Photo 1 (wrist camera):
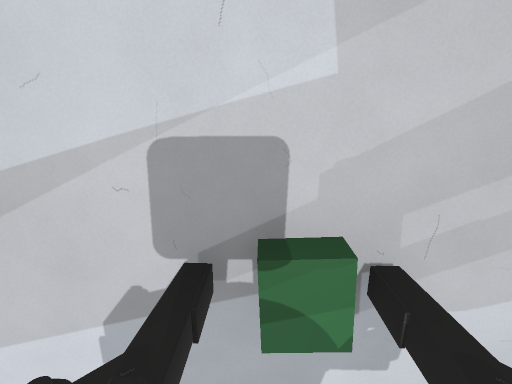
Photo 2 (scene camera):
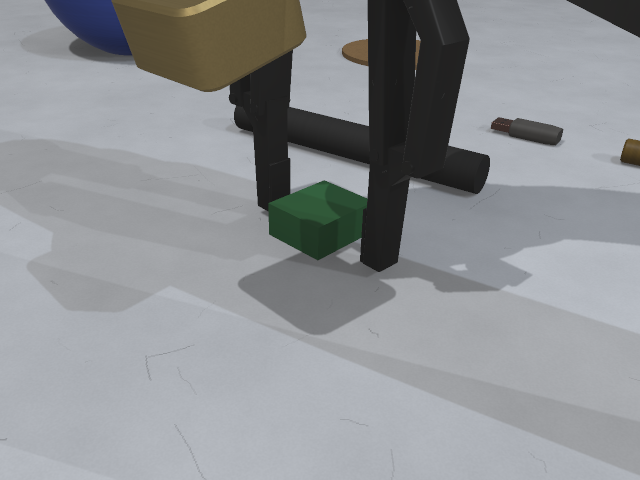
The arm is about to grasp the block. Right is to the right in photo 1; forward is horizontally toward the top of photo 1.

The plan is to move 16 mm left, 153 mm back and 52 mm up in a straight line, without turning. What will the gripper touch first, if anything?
Nothing
